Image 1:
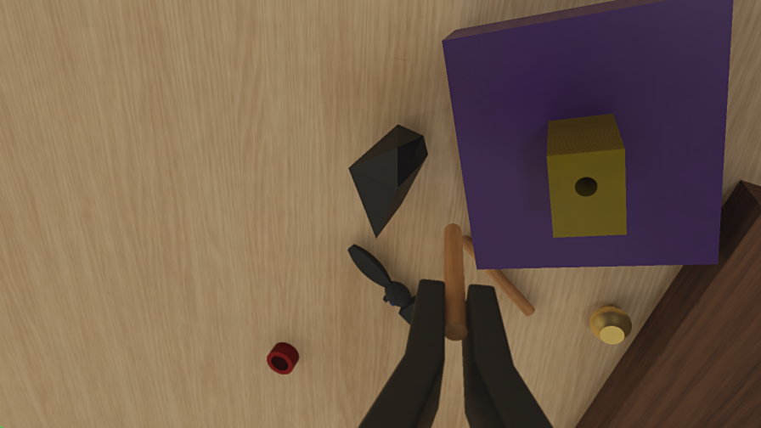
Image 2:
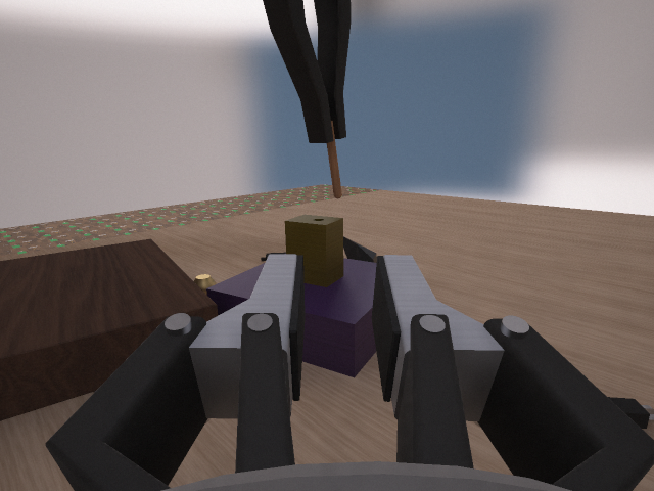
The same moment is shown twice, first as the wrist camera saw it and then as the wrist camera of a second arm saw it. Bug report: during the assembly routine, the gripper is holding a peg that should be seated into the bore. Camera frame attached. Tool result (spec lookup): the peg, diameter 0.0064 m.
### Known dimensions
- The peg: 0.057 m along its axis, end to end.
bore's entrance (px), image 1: (586, 186)
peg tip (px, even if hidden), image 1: (452, 228)
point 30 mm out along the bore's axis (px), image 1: (591, 228)
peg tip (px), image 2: (338, 198)
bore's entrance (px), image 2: (318, 219)
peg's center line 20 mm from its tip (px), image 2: (334, 172)
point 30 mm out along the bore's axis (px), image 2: (317, 173)
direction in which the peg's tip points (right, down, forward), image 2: [0.15, 0.91, 0.38]
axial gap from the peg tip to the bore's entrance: 6.9 mm
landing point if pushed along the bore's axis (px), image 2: (338, 207)
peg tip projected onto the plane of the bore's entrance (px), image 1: (455, 219)

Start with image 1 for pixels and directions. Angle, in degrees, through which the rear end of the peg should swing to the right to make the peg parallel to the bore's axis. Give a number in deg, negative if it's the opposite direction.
-10.4

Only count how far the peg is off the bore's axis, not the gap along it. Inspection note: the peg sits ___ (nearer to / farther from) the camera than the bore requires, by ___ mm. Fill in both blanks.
Farther from, 19.5 mm

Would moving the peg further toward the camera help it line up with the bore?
Yes

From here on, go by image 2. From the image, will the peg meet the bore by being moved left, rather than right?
Yes

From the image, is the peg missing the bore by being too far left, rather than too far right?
No
